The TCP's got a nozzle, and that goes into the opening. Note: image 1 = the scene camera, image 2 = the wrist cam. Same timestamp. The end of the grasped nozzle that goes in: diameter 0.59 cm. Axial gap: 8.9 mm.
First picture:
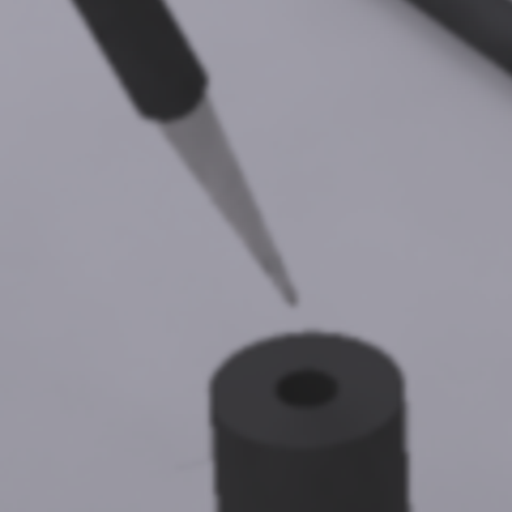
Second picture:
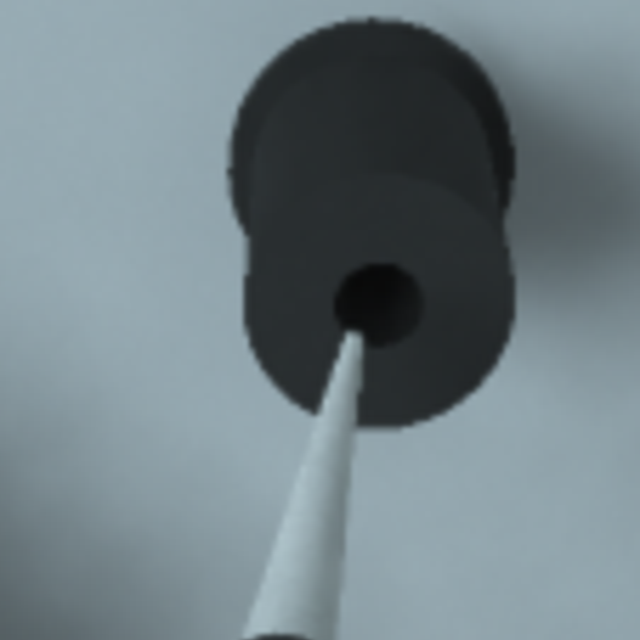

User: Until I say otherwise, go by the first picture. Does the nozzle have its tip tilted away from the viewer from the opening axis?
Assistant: Yes
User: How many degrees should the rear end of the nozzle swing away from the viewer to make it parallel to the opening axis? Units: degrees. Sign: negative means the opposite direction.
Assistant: +10
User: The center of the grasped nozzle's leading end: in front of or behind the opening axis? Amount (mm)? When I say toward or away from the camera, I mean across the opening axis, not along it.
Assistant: 2.0 mm behind
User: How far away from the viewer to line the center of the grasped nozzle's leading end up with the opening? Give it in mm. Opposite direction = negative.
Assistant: -2.0
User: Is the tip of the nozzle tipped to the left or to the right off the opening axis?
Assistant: Right
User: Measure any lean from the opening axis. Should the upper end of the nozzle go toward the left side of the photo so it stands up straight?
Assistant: No
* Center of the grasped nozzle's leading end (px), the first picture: [293, 302]
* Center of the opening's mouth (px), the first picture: [306, 388]
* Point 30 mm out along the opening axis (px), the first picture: [293, 130]
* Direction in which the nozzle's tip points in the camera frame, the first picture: [0.39, 0.70, 0.59]
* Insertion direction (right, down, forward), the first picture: [0.05, 0.87, 0.50]
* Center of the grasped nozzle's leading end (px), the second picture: [353, 340]
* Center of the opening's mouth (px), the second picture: [379, 305]
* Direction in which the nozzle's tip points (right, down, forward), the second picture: [0.18, -0.77, 0.61]
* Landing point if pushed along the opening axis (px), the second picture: [352, 293]
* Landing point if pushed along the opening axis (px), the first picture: [297, 377]
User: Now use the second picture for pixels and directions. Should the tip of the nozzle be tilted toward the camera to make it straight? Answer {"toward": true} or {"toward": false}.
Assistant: {"toward": false}
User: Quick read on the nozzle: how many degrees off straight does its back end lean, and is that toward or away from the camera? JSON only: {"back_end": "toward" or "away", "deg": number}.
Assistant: {"back_end": "away", "deg": 20}
